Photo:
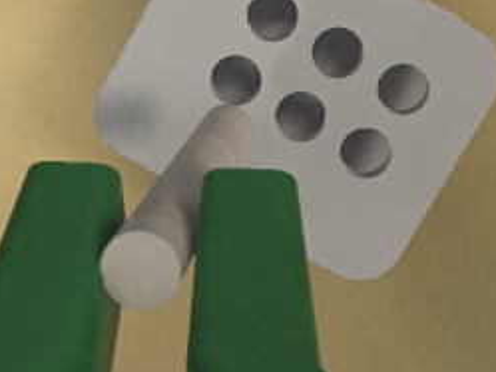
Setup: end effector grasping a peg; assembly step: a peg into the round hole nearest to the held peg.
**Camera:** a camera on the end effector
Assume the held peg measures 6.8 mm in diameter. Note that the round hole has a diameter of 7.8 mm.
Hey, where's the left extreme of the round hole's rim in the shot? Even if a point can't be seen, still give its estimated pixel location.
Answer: (210, 80)

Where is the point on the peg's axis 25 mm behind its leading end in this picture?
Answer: (195, 181)

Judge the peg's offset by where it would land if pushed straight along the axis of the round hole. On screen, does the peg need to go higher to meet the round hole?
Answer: Yes

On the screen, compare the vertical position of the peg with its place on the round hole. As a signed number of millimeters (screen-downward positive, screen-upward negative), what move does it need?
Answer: -2.9 mm

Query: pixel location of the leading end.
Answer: (227, 129)

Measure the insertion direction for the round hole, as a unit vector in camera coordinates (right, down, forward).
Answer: [0.05, -0.10, 0.99]

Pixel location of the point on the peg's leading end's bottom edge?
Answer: (227, 155)

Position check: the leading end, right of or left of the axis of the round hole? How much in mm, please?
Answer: 0.4 mm left

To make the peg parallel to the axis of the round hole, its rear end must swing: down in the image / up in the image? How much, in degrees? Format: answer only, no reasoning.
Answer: 0 deg

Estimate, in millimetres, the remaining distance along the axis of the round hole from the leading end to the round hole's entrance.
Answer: Unclear from nearly end-on: roughly 9 to 26 mm. A look from the side would help.

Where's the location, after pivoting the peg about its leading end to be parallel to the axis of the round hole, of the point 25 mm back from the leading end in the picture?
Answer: (216, 180)

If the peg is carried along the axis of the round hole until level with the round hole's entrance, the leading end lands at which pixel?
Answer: (233, 99)

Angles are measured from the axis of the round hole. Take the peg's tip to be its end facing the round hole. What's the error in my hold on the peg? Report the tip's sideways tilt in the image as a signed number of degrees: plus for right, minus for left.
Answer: 5°

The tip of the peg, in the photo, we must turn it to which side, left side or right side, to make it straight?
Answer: left

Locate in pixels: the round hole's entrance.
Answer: (235, 80)
